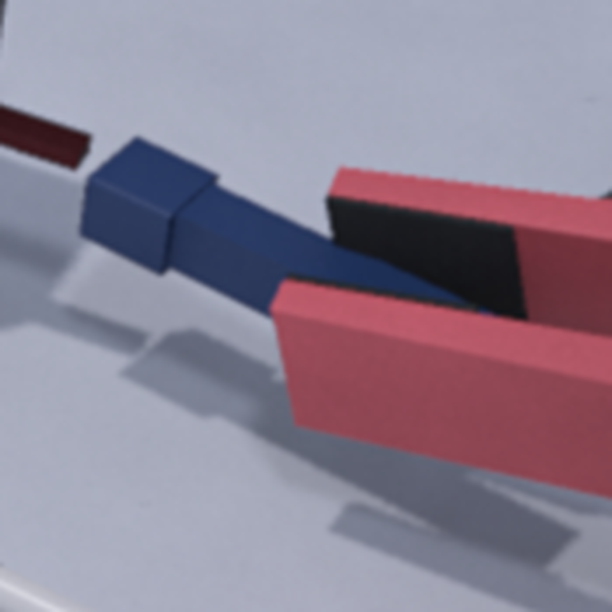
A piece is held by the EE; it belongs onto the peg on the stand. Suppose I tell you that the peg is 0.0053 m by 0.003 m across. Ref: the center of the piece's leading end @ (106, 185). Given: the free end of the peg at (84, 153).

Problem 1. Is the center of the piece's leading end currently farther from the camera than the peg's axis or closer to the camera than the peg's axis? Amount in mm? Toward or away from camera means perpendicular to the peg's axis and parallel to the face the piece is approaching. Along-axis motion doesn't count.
Farther, 4.1 mm

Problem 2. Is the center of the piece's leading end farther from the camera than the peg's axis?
Yes

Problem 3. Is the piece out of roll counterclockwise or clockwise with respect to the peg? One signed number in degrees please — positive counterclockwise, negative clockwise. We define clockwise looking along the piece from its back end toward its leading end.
3.0

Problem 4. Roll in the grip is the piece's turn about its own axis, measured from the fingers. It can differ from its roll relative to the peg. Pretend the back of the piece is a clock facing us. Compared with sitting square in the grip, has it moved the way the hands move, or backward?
It has moved the way the hands move, 12.1°.

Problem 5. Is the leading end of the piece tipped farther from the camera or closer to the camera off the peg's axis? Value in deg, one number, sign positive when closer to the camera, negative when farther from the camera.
-10.2

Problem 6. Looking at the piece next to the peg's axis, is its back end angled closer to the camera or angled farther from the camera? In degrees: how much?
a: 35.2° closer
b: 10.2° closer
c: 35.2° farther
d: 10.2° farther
b

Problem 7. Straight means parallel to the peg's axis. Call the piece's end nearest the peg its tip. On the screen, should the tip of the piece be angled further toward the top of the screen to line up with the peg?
No

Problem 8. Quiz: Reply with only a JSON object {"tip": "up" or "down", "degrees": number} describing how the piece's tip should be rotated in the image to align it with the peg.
{"tip": "down", "degrees": 6.6}

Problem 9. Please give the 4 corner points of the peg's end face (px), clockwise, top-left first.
(93, 134), (90, 152), (76, 172), (79, 153)

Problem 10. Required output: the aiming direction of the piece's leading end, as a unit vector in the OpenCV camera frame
[-0.75, -0.36, 0.55]

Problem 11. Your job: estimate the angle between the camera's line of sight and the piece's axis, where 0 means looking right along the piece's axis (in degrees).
68.4°

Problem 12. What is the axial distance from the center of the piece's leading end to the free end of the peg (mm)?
3.2 mm

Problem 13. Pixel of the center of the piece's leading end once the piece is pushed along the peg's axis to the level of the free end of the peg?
(83, 177)
